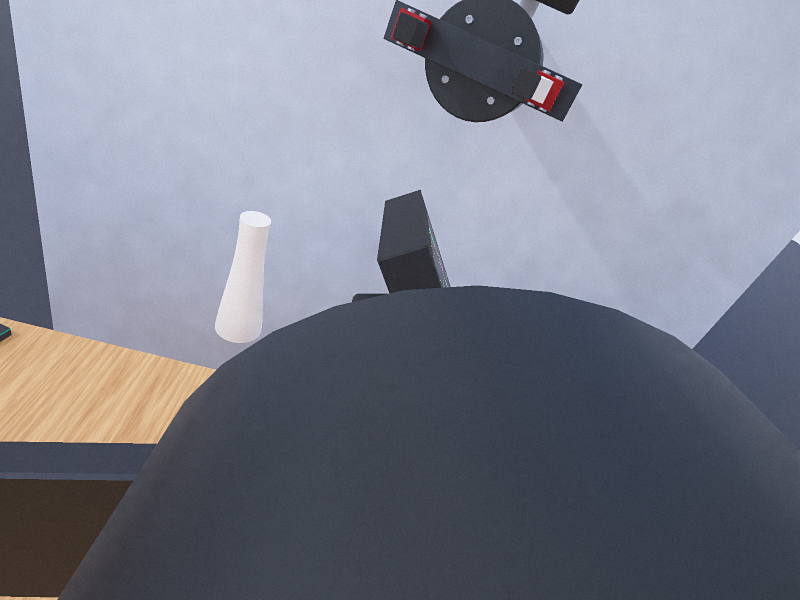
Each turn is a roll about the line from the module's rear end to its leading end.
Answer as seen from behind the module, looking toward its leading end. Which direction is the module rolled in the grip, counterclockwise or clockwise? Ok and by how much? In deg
19° counterclockwise

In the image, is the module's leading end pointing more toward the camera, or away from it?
away

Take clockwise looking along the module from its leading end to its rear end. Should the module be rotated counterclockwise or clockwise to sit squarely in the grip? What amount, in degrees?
19° counterclockwise

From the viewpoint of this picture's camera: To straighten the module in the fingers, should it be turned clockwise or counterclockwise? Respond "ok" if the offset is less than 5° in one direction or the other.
clockwise
